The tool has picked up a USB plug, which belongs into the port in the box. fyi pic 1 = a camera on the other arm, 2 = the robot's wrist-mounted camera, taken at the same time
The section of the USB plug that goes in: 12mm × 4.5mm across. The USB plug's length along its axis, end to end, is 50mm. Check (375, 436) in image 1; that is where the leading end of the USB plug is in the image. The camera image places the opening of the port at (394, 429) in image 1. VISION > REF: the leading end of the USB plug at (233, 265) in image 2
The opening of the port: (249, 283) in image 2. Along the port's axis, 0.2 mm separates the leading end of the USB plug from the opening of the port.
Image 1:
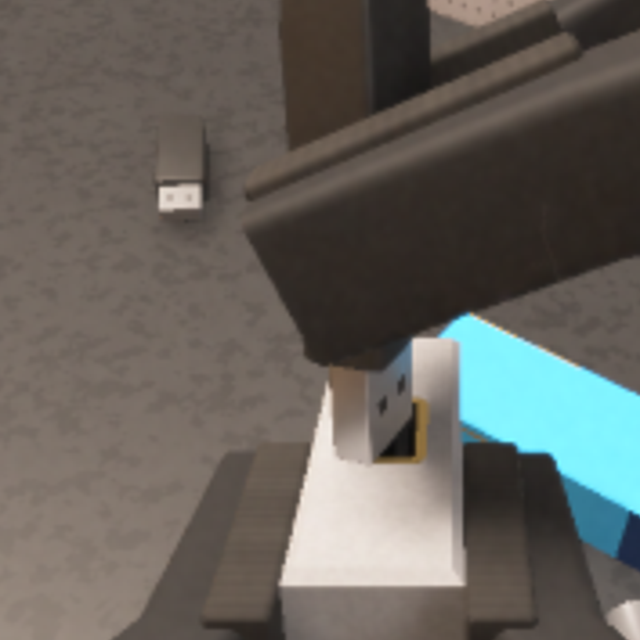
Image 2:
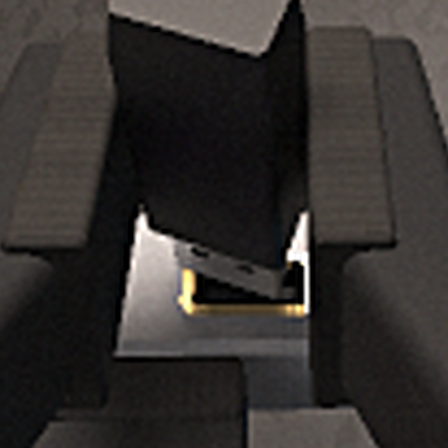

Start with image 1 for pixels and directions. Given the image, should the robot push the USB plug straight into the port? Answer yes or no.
No. Turn the USB plug 20.1 degrees counterclockwise, as seen from its rear end. Shift the USB plug 2 mm right and 2 mm away from the camera. Then guide it straight in.
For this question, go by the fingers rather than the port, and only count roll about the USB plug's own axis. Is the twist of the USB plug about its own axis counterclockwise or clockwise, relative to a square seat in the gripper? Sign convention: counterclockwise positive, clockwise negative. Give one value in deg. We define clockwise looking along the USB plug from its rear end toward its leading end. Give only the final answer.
-20.1
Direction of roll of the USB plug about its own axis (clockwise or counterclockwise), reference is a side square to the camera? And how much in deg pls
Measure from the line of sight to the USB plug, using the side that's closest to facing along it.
clockwise, 25.3 degrees
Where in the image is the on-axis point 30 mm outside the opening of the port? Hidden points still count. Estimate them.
(386, 170)
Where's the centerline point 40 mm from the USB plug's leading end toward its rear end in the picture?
(360, 69)
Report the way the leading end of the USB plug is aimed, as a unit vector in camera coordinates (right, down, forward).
[0.00, 0.88, 0.47]
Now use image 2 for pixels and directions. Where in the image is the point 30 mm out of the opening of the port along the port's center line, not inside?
(236, 146)
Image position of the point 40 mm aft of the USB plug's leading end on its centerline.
(210, 65)
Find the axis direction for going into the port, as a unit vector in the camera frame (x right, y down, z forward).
[0.01, 0.61, 0.79]
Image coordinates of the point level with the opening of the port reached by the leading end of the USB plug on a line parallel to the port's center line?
(233, 265)
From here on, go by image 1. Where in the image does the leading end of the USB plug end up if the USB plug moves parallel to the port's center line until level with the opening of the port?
(375, 437)
